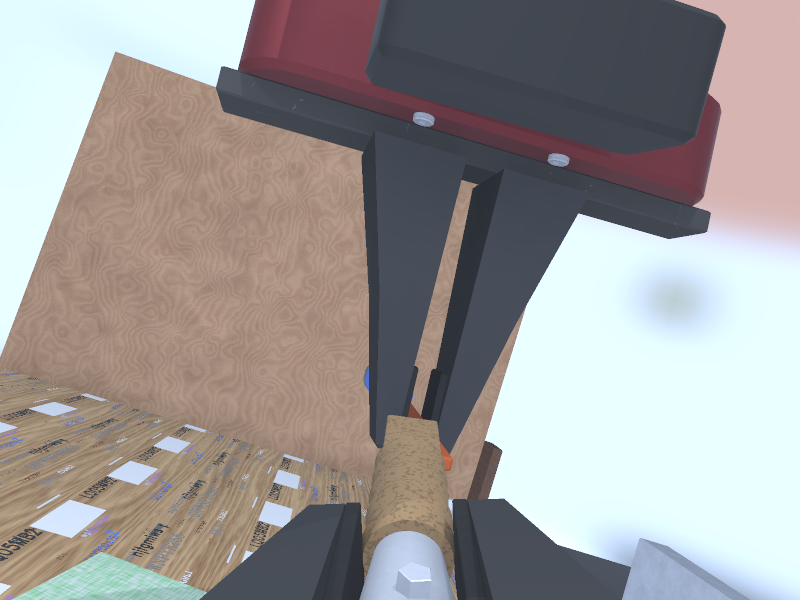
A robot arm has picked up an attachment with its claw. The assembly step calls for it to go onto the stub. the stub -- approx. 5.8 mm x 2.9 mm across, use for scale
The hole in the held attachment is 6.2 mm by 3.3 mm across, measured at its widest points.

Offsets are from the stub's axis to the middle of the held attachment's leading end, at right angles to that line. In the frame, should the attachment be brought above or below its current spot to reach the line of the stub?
Below
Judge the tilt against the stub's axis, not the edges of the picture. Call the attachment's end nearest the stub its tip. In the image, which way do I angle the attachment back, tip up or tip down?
Tip down
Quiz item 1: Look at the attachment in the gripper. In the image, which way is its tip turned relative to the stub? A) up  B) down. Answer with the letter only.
A
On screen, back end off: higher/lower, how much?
Lower, 2°
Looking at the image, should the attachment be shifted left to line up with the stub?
No
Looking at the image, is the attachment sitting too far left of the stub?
Yes
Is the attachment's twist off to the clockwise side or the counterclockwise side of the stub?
counterclockwise
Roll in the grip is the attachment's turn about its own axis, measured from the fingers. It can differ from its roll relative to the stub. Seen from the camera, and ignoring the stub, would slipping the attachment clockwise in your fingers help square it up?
No
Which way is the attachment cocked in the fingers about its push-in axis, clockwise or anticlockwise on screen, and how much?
clockwise, 10°
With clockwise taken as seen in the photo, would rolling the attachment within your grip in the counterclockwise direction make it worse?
No
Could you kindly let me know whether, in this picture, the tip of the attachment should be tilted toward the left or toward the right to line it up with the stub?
The tip should be tilted toward the left.
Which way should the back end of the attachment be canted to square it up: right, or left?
It should be canted right.
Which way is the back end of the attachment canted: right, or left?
It's canted left.
